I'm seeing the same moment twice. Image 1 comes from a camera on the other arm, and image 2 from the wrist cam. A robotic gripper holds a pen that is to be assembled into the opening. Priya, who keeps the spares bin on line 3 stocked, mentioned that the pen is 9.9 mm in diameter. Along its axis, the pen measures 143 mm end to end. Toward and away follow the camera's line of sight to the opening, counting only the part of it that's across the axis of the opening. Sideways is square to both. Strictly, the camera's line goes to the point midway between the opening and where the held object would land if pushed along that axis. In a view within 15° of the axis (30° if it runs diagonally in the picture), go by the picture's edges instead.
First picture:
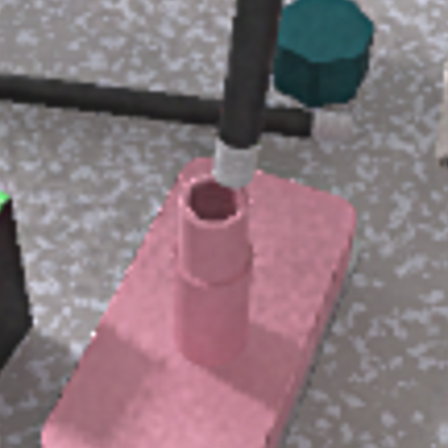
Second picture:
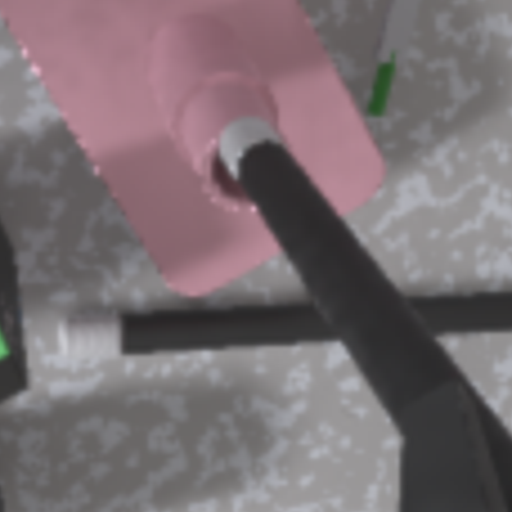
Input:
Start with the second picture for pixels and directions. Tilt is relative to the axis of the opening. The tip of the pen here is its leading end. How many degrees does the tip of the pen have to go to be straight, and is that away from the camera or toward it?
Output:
3°, toward the camera
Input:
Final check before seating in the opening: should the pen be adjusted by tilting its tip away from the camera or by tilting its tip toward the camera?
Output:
It should be adjusted by tilting its tip 3° toward the camera.
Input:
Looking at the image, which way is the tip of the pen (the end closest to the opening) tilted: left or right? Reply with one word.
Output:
left
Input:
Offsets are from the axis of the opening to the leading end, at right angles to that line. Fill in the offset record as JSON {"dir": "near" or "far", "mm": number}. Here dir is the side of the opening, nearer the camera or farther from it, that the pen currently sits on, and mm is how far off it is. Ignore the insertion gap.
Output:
{"dir": "near", "mm": 6.2}
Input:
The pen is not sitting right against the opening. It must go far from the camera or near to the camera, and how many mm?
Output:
Far from the camera, by 6.2 mm.
